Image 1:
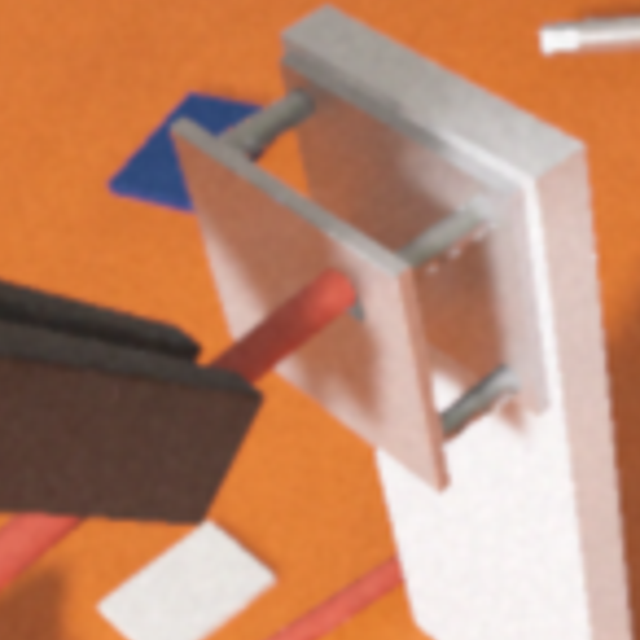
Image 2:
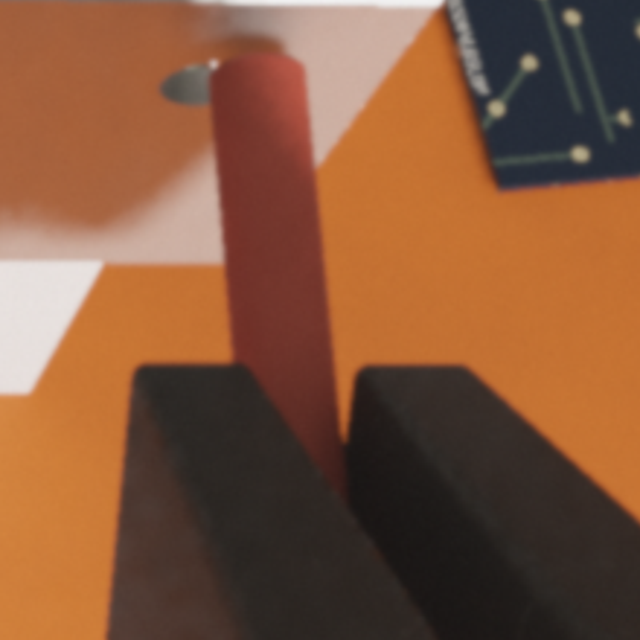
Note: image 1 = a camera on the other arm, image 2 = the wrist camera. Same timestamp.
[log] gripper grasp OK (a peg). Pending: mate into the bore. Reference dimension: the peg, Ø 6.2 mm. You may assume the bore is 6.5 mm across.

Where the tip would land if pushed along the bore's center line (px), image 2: (253, 46)
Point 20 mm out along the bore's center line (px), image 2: (237, 358)
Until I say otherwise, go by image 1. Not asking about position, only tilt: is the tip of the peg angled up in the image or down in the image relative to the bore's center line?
Up
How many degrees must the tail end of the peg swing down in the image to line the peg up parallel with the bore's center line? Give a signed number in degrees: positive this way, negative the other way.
-4
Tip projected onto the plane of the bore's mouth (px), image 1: (352, 277)
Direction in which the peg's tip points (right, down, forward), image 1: [0.72, -0.60, 0.33]
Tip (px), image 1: (343, 283)
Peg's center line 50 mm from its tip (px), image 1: (57, 512)
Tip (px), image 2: (255, 68)
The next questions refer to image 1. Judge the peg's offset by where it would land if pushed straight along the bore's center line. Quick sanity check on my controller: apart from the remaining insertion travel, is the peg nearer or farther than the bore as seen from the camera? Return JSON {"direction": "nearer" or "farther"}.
{"direction": "nearer"}
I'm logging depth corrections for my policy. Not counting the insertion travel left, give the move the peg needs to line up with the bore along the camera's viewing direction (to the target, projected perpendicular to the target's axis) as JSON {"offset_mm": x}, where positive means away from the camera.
{"offset_mm": 5.2}
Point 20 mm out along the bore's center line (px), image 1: (241, 379)
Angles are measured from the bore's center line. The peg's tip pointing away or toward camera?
toward
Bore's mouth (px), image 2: (206, 84)
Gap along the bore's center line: 1.6 mm
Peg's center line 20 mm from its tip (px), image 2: (282, 361)
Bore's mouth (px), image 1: (351, 302)
